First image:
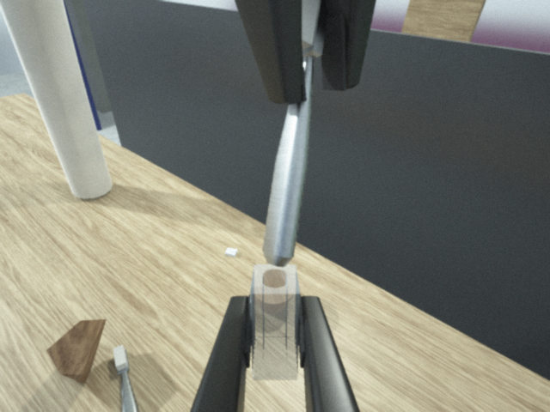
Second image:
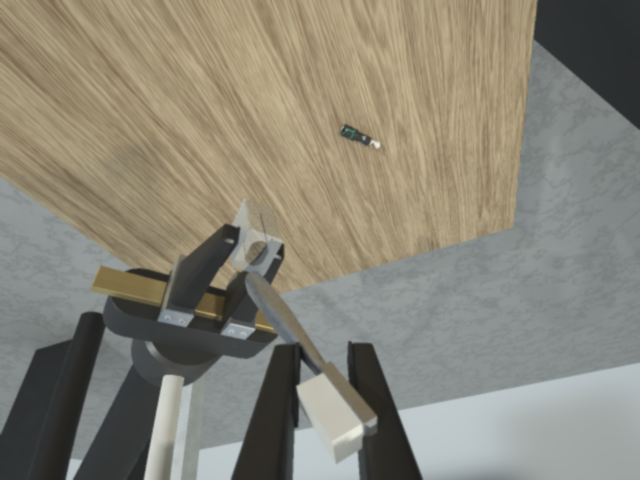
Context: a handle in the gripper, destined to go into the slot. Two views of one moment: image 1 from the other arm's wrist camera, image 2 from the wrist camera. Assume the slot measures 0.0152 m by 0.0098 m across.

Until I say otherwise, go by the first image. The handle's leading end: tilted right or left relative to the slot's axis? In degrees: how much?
Left, 8.5°
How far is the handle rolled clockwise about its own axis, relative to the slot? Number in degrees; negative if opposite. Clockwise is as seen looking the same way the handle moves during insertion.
-33.6
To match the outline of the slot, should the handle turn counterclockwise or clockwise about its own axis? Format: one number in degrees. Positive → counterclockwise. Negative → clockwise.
-33.6
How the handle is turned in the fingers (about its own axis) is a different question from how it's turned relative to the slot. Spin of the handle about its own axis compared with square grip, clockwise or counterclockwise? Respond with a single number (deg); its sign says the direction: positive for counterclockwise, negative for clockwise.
6.2
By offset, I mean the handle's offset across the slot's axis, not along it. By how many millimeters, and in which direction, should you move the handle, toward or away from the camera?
9 mm away from the camera
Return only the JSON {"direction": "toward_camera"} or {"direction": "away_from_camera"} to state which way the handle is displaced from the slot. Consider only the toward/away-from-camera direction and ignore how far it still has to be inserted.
{"direction": "toward_camera"}
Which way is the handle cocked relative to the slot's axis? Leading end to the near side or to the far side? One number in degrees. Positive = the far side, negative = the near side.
-14.8
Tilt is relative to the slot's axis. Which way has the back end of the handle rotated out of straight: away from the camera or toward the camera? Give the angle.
Away from the camera, 14.8°
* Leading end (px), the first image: (276, 264)
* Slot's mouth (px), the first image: (275, 277)
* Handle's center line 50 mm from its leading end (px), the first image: (296, 126)
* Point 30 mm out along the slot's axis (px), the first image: (275, 205)
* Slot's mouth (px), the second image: (257, 253)
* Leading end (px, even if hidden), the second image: (251, 280)
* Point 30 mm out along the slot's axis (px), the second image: (263, 289)
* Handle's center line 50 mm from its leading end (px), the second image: (294, 335)
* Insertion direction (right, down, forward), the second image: [-0.24, -0.50, 0.83]
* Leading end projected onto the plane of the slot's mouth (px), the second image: (250, 268)
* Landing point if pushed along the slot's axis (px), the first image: (276, 290)
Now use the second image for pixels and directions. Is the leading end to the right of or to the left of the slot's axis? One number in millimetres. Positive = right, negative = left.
-5
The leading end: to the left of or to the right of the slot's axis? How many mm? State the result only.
Left, 5 mm
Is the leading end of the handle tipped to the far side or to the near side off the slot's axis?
Far side
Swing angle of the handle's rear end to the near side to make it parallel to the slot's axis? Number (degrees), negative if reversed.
-8.2
